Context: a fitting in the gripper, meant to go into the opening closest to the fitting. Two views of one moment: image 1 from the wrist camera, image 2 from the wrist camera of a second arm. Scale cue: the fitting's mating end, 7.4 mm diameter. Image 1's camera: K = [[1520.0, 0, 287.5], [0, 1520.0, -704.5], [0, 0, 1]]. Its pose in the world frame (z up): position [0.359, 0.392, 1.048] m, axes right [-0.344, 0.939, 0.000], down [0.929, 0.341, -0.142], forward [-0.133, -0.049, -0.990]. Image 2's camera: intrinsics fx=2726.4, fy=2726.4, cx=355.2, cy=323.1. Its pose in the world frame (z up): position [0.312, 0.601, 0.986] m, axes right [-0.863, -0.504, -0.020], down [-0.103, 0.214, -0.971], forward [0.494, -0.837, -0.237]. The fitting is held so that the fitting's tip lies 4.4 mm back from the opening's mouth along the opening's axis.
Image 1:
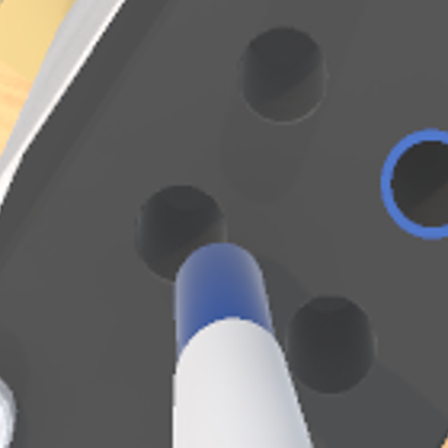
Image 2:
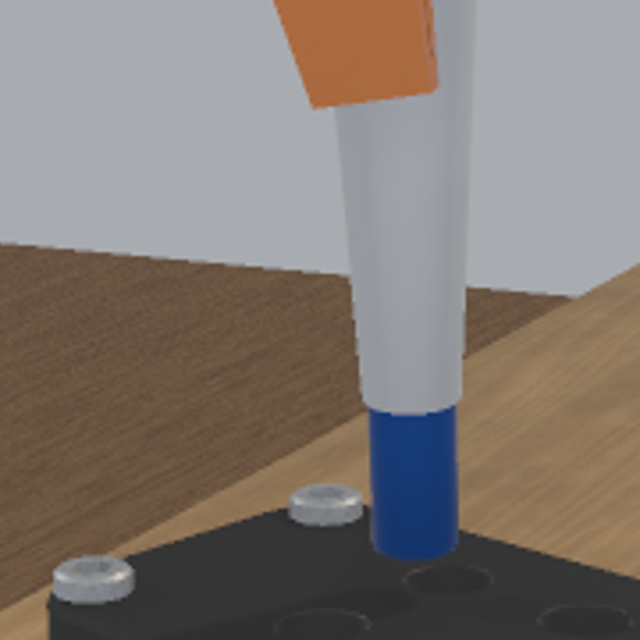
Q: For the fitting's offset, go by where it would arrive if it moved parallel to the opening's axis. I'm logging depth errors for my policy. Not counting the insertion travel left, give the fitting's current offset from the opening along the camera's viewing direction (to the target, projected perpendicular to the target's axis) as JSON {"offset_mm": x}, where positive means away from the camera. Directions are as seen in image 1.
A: {"offset_mm": 1.9}
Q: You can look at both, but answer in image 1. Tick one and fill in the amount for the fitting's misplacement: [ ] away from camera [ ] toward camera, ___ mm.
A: Away from camera, 1.9 mm
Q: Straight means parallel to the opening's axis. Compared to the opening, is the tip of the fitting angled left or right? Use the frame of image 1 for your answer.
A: Left.
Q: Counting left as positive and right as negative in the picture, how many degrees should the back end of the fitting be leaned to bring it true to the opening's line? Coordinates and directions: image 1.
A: 6°
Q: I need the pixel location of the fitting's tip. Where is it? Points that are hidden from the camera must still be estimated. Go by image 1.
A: [218, 289]
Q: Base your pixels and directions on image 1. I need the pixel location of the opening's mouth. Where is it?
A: [180, 234]
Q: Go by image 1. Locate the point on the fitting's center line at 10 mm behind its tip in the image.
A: [227, 354]
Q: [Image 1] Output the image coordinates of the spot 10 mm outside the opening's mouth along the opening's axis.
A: [171, 293]
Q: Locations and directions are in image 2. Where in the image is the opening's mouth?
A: [449, 579]
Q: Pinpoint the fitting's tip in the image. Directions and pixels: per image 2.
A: [415, 542]
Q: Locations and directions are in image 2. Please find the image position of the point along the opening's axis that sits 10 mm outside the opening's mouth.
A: [447, 468]
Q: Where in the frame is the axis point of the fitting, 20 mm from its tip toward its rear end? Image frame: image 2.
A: [409, 322]
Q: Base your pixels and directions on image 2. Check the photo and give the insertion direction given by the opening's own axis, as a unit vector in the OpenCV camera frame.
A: [0.02, 0.97, 0.24]
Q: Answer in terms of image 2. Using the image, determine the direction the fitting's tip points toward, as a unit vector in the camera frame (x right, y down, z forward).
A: [0.03, 0.94, 0.34]
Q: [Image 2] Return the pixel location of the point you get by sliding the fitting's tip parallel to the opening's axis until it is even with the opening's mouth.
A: [416, 591]
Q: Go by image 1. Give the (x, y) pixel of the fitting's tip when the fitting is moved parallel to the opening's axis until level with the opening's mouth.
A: [221, 263]
